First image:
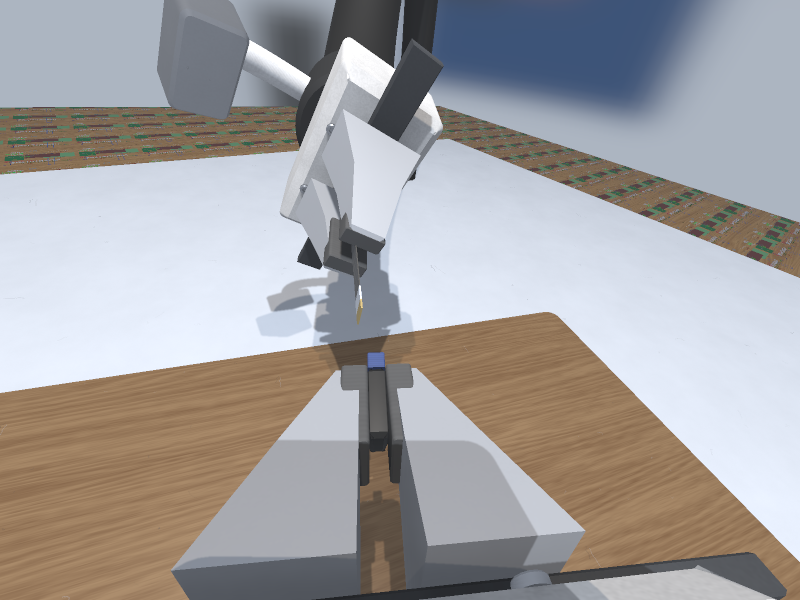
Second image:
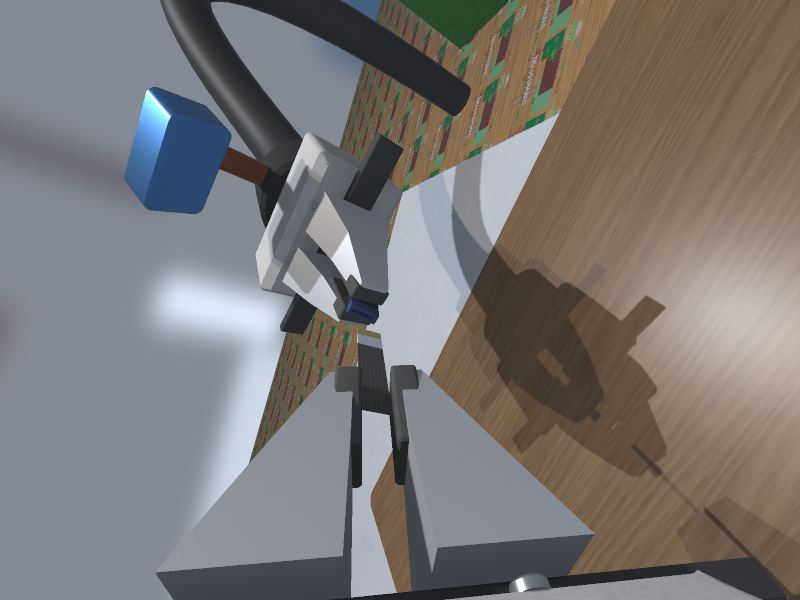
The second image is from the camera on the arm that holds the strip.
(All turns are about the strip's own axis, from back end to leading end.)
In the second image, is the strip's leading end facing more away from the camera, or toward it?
away
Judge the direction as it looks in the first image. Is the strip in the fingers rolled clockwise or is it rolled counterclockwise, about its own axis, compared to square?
counterclockwise
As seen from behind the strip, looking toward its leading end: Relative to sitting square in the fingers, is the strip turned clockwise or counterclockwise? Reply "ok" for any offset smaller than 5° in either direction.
clockwise
